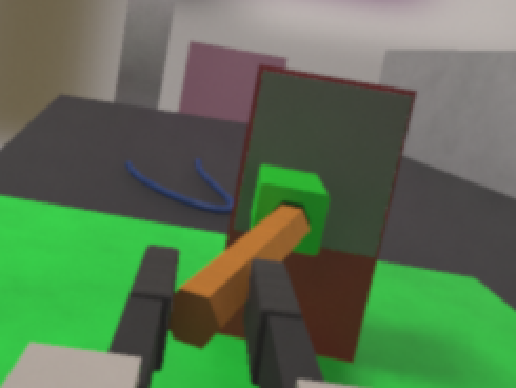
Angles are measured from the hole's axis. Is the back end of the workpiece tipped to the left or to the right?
left
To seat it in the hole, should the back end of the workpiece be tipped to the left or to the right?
right
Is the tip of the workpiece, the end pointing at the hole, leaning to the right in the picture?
Yes
